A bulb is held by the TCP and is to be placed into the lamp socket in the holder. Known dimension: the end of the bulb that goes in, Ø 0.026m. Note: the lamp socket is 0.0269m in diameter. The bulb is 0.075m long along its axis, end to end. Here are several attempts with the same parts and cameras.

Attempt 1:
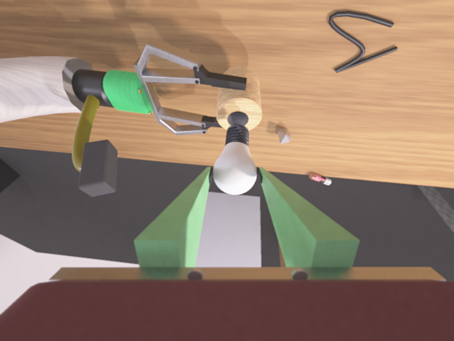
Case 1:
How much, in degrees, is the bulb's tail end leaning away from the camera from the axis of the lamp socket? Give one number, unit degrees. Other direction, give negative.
0
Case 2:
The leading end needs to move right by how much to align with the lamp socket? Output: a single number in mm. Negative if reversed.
0.0
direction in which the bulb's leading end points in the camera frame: [0.08, -0.86, 0.51]

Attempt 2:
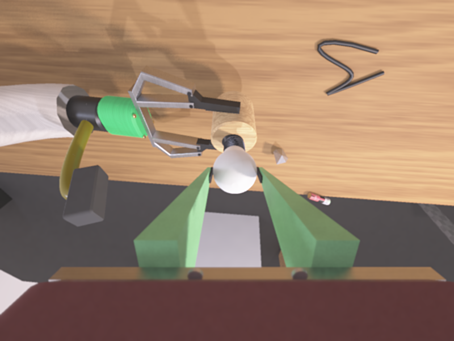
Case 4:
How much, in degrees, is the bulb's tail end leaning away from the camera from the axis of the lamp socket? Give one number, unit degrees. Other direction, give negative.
-17
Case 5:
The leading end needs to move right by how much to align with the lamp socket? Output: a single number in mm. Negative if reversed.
-1.8
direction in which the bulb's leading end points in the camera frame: [0.01, -0.59, 0.81]

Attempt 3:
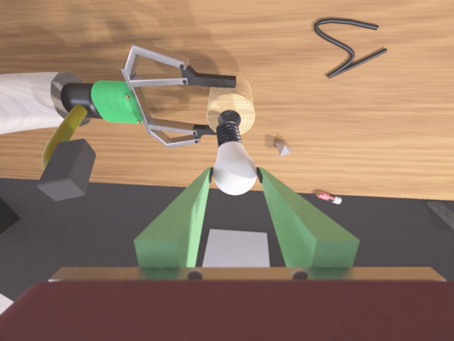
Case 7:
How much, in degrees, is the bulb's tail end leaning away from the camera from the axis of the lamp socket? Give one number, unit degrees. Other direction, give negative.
+20
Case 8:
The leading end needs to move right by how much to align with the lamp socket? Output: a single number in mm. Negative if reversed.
+2.7
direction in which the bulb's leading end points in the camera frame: [-0.15, -0.91, 0.39]

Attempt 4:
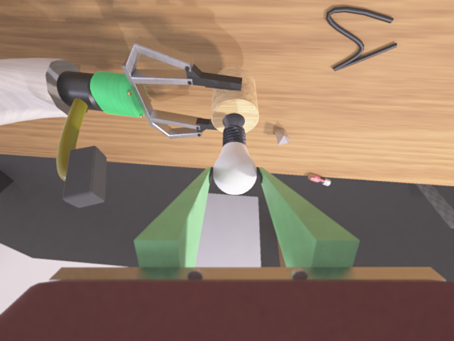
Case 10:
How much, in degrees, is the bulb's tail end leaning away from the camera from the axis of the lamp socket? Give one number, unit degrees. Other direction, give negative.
0
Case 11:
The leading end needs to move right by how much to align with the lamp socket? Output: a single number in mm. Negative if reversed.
0.0
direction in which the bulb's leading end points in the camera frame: [0.00, -0.86, 0.51]

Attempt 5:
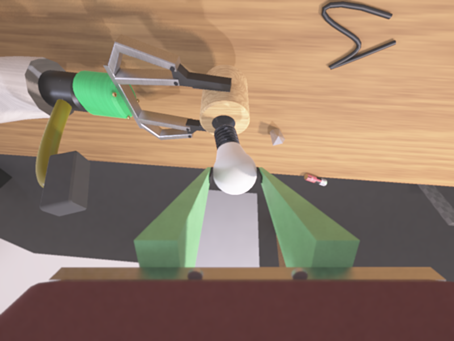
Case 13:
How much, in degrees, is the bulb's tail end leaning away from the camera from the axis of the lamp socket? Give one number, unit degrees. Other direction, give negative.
-2
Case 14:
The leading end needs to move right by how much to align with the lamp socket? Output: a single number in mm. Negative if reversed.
-1.3
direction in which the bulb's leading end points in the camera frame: [-0.20, -0.84, 0.50]

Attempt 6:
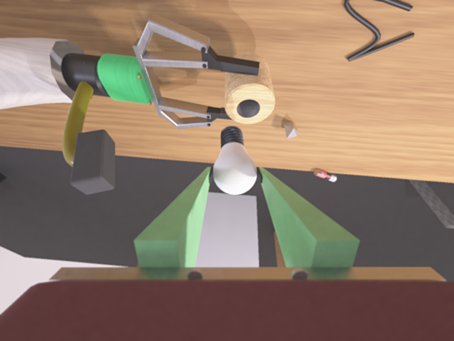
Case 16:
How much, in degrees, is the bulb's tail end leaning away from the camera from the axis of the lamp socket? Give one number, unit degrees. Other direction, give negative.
-4
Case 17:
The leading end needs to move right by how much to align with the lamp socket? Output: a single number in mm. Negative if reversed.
+20.5
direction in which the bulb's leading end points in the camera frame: [-0.05, -0.81, 0.58]

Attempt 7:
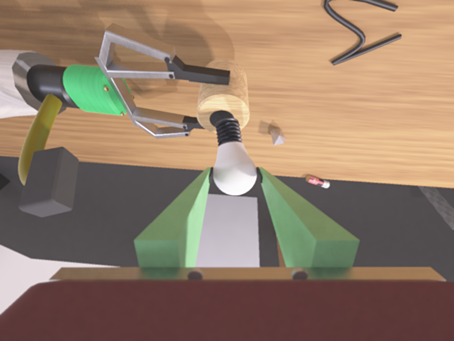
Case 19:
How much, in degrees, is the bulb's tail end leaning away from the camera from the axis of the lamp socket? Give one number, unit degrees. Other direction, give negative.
+18
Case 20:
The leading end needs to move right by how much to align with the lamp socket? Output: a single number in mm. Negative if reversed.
-5.5
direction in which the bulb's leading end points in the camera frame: [-0.14, -0.97, 0.21]

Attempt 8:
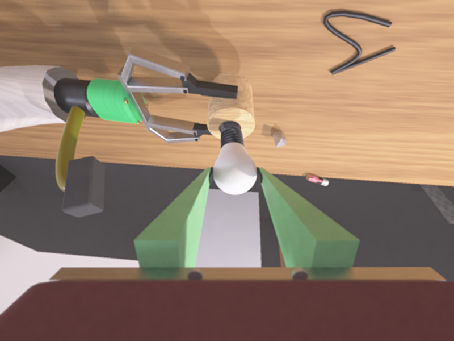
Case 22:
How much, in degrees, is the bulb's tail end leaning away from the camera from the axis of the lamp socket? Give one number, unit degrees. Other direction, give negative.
-7
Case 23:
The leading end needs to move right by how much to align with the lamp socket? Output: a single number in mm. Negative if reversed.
-1.6
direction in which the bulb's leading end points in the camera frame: [-0.05, -0.81, 0.58]
